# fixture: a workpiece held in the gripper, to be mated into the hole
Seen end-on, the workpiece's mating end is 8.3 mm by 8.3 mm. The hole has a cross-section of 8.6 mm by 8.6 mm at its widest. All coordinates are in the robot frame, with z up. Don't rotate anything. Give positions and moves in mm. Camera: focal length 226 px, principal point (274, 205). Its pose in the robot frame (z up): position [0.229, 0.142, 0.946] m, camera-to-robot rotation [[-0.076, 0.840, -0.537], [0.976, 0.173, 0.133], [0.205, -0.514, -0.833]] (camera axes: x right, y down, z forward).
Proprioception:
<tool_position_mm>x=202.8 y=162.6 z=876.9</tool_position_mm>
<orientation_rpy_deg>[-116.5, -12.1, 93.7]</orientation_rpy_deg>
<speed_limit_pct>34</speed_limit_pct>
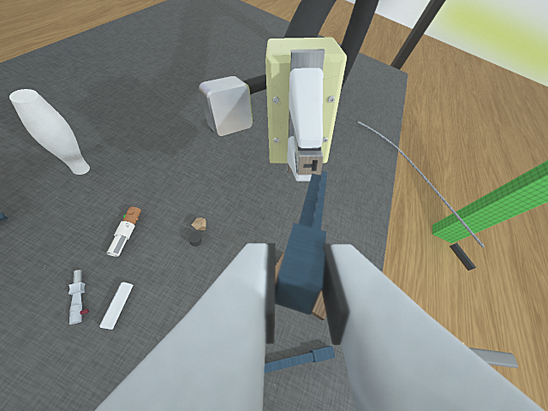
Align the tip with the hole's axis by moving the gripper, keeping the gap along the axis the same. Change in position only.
x=0.5 y=-3.0 z=-1.9

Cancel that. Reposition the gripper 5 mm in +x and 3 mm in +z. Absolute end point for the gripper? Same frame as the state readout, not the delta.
x=207.8 y=162.6 z=879.9

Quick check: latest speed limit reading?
34%
